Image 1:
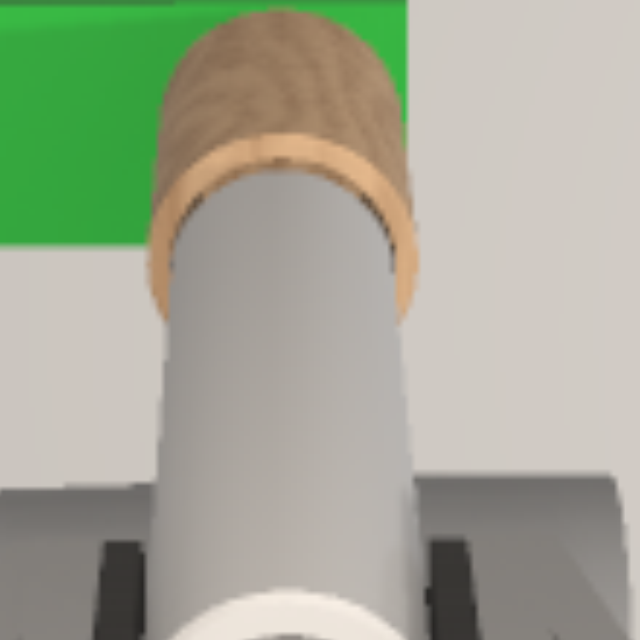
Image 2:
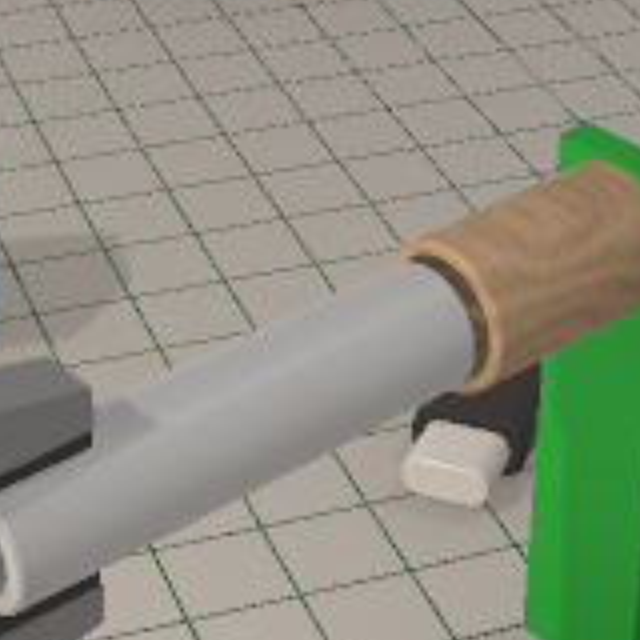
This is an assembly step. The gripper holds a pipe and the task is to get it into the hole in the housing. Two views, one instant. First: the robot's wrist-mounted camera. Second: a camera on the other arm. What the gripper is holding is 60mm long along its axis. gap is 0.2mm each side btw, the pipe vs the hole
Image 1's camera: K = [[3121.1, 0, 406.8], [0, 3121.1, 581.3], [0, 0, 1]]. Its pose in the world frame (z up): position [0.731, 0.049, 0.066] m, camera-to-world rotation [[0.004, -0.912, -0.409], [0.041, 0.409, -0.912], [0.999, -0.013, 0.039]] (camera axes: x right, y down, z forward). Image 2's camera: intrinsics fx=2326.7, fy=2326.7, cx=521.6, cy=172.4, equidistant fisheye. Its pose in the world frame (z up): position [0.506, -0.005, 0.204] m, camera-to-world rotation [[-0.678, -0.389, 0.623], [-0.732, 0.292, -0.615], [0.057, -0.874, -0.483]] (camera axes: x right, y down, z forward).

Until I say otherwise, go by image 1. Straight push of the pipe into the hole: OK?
Yes. It's lined up and straight, so push it straight in.
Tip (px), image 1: (282, 276)
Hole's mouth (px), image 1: (283, 265)
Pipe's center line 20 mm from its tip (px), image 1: (283, 399)
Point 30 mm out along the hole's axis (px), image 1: (285, 453)
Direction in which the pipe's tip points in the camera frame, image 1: [-0.04, -0.46, 0.89]
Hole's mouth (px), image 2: (441, 318)
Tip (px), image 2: (426, 325)
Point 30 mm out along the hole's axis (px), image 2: (231, 421)
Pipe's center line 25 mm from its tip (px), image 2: (252, 411)
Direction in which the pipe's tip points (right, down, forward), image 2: [0.69, -0.31, 0.65]
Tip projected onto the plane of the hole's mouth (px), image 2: (440, 318)
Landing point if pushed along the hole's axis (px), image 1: (282, 264)
